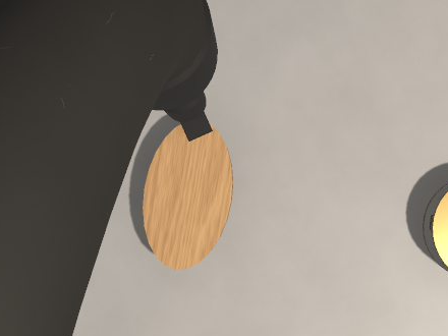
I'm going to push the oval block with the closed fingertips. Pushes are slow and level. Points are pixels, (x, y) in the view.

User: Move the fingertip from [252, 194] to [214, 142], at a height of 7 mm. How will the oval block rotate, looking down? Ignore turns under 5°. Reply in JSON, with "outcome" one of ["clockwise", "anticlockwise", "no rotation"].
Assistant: {"outcome": "anticlockwise"}
